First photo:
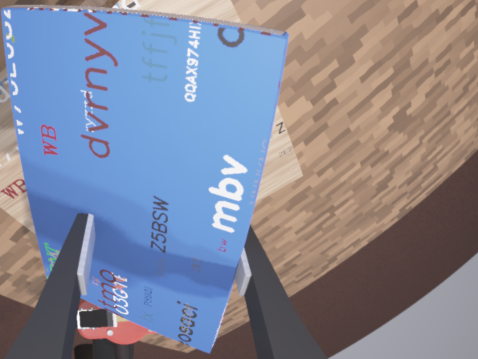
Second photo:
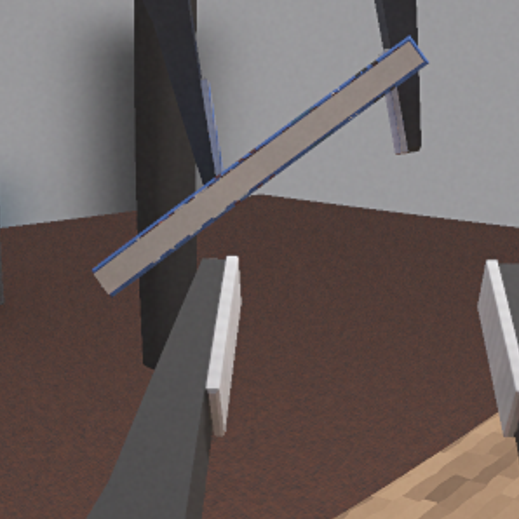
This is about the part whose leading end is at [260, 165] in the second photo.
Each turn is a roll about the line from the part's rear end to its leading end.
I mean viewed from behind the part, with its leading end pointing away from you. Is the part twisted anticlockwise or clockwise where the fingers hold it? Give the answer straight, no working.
clockwise
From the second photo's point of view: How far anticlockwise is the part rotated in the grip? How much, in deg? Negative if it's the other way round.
27
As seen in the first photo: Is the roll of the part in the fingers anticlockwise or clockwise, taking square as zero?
clockwise
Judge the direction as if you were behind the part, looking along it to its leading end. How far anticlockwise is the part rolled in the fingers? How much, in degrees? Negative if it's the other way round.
-27
